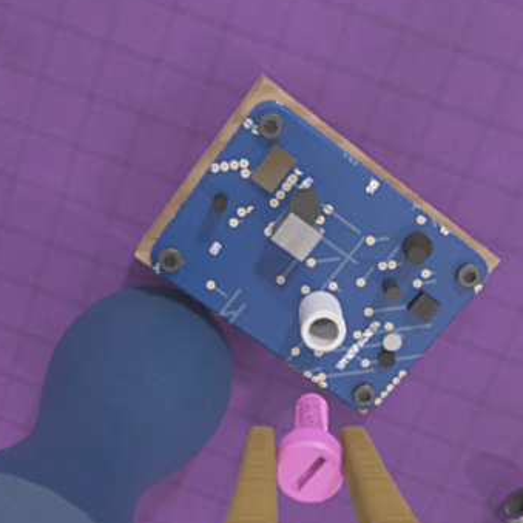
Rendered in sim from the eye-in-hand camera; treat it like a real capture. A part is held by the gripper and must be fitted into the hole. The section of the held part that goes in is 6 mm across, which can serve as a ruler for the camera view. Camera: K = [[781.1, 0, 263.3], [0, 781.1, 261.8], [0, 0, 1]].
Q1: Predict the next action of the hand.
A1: Swing the part's back end 4° right, pivoting on its leading end. Shift the part 4.8 mm right and 1.3 mm to the far side. Then slide it straight in.
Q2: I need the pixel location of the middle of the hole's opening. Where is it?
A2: (323, 331)
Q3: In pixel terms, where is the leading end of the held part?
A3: (311, 407)
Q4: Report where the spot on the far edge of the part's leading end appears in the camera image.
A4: (313, 421)
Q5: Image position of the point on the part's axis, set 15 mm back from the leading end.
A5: (309, 449)
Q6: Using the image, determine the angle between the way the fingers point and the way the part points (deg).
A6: 10
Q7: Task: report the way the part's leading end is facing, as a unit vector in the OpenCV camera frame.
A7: [0.08, -0.30, 0.95]
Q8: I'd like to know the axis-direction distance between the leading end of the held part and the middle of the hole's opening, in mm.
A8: 37.9
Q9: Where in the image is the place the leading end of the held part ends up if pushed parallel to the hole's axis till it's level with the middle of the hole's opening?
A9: (302, 329)
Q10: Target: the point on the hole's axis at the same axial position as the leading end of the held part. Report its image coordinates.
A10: (338, 409)
